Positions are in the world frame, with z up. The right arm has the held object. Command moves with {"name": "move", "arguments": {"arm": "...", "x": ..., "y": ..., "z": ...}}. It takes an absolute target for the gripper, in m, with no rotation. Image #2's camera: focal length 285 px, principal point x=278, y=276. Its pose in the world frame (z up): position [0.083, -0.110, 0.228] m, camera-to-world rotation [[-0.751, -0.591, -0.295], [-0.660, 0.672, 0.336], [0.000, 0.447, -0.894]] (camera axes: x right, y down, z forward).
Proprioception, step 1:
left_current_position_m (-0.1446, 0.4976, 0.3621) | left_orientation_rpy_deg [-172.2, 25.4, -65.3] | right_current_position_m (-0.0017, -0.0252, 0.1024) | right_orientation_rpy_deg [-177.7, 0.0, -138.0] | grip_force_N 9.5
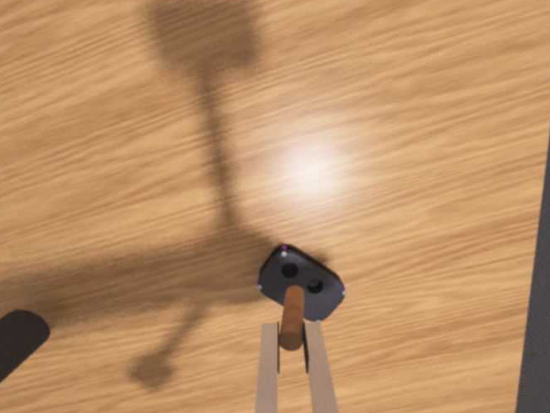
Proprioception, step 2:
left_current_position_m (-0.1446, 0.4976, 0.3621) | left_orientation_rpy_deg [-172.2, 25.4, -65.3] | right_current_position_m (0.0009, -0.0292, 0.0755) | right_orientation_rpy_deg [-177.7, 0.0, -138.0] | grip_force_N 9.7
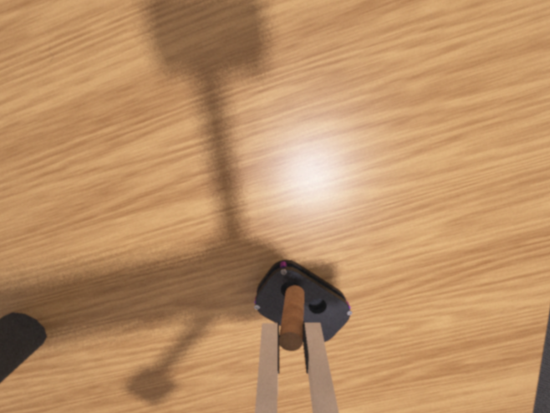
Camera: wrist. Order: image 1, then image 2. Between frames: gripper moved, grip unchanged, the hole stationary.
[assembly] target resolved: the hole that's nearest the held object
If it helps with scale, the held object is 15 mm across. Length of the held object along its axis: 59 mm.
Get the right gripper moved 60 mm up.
{"name": "move", "arguments": {"arm": "right", "x": 0.0009, "y": -0.0292, "z": 0.1355}}
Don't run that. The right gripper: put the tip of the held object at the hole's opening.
{"name": "move", "arguments": {"arm": "right", "x": 0.0033, "y": -0.0262, "z": 0.0675}}
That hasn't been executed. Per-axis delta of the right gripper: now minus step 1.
(0.0026, -0.0040, -0.0269)
